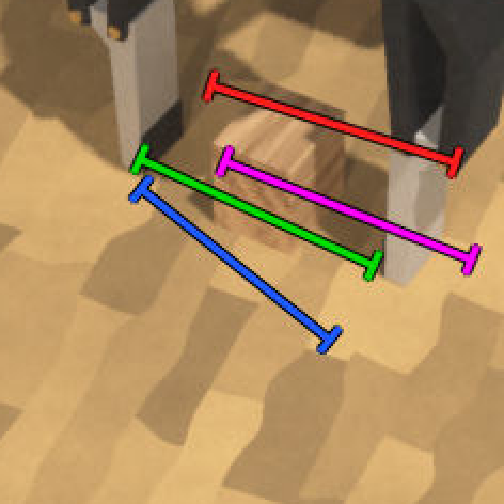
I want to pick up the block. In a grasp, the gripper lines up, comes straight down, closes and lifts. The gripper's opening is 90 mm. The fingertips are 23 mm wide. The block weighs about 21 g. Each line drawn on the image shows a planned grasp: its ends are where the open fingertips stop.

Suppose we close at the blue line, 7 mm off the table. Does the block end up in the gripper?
No.
